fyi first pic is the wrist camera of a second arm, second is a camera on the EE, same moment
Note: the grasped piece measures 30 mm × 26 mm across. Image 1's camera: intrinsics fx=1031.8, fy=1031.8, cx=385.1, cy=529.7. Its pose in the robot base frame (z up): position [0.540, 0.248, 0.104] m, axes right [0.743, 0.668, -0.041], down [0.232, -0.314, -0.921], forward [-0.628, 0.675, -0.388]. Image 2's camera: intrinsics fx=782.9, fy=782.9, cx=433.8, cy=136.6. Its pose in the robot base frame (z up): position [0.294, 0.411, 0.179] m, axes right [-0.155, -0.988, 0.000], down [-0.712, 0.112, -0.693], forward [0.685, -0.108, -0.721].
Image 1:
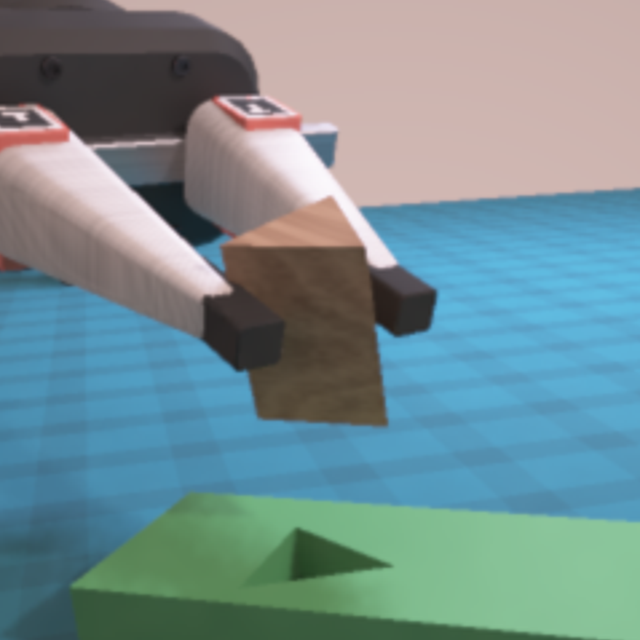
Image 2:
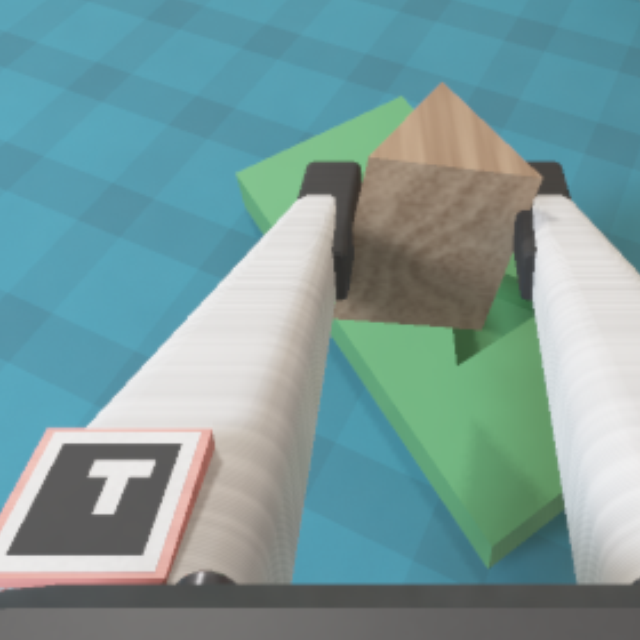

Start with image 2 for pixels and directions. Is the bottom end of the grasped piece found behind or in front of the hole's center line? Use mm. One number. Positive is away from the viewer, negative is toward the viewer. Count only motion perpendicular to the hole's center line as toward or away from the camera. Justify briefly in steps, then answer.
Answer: Image 2: leading end at (405, 290), hole at (488, 301)
Image 1: leading end at (334, 401), hole at (310, 559)
Let g be the gap along the axis, d the offset away from image 2's camera, and s the offset to the right in image 2
s ≈ -18.5 mm
In image 2 it looks 0.4 mm out along the axis: 0.53 g + 0.84 d + 0.08 s = 0.4
In image 1 it looks 34.3 mm out along the axis: 0.91 g - 0.35 d - 0.21 s = 34.3
Solving: g = 27.6 mm, d = -15.2 mm
Answer: -15.2
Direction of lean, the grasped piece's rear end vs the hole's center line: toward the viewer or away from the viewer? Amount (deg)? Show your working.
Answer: Leading end at (405, 290)
30 mm back along its center line: (438, 180)
If it were straight, that would be at (400, 197)
The difference has a component of 22.5 px away from the viewer
At about 4.28 px/mm, that's 22.5 / 4.28 = 5.3 mm
Its rear end leans asin(5.3 / 30) = 10° that way, so its leading end points toward the viewer
Answer: away, 10 degrees
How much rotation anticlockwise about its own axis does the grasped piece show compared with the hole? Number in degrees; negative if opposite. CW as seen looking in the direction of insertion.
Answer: -30
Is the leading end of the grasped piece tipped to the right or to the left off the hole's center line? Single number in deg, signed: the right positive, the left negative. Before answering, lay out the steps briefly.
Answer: Leading end at (405, 290)
30 mm back along its center line: (438, 180)
If it were straight, that would be at (400, 197)
The difference has a component of 36.3 px to the right
At about 5.57 px/mm, that's 36.3 / 5.57 = 6.5 mm
Its rear end leans asin(6.5 / 30) = 13° that way, so its leading end points to the left
Answer: -13
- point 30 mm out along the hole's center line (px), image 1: (299, 422)
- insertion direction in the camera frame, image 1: [0.04, 0.92, 0.39]
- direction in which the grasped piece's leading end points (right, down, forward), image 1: [0.11, 0.78, 0.62]
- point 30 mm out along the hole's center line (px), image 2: (495, 226)
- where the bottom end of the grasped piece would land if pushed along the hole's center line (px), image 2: (408, 356)
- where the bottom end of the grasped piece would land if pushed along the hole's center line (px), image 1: (341, 516)
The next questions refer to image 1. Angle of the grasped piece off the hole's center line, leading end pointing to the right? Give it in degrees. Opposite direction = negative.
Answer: 5
